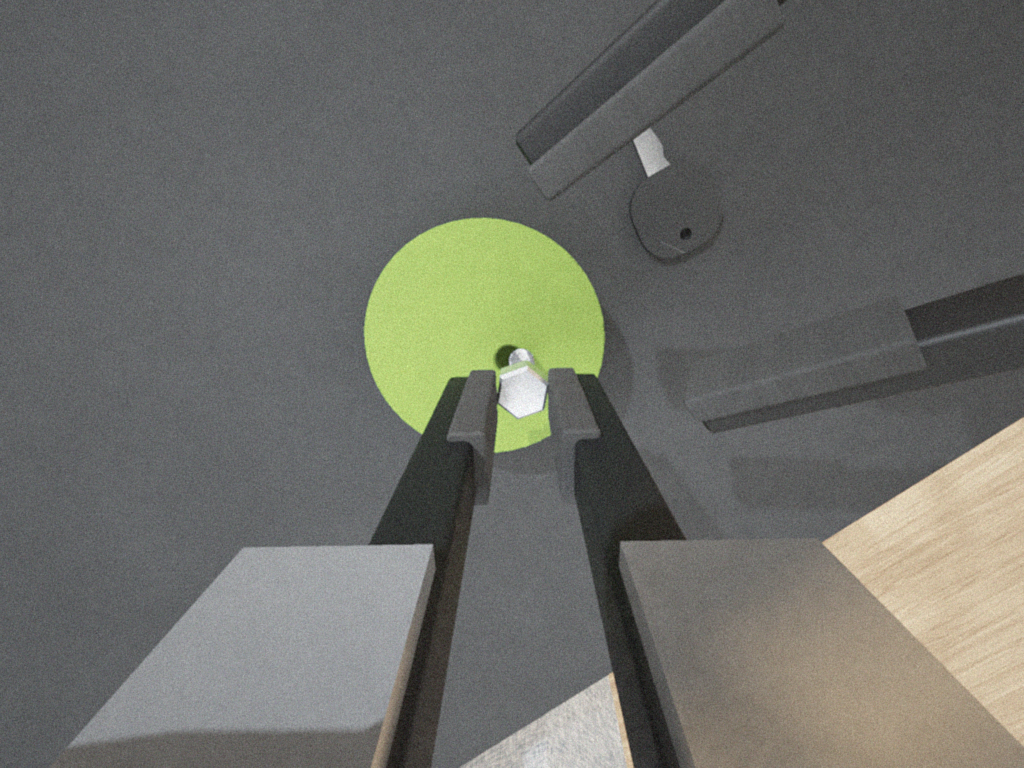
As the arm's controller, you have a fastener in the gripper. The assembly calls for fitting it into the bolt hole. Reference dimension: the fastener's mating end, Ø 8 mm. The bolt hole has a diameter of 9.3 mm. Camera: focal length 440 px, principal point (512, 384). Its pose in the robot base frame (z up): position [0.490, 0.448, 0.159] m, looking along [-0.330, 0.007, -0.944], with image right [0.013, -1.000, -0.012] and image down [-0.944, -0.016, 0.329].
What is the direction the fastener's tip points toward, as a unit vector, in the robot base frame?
[-0.01, 0.00, -1.00]
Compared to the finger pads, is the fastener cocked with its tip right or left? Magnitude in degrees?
0°
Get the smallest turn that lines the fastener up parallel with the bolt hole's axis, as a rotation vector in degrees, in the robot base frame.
[0, -1, 0]
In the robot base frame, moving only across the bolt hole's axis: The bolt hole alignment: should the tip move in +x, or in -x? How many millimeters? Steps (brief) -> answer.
Move right ≈ -4.0 mm, along [0.00, -1.00, 0.00]
Move away from the camera ≈ 0.4 mm, along [-1.00, 0.00, 0.00]
x: -4.0 × 0.0 + 0.4 × -1.0 = -0.4 mm
Answer: -x, 0.4 mm
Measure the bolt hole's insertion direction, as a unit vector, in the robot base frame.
[0.00, 0.00, -1.00]
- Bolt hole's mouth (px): (509, 360)
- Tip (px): (521, 360)
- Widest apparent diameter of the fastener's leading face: 24 px
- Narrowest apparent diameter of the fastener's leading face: 23 px
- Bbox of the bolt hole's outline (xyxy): [494, 346, 523, 373]
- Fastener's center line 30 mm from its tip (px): (522, 392)
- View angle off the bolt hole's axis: 16°
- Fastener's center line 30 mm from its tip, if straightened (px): (522, 393)
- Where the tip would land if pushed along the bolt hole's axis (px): (521, 358)
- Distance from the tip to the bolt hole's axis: 4.0 mm
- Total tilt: 1°
